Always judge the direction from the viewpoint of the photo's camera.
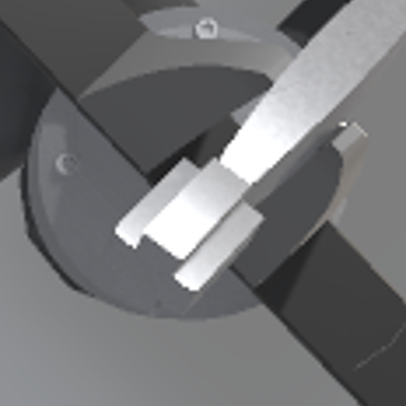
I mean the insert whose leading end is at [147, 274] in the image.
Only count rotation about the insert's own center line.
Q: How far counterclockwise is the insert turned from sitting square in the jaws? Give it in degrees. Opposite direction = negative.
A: 14.9

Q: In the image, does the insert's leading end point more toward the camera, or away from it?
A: Toward
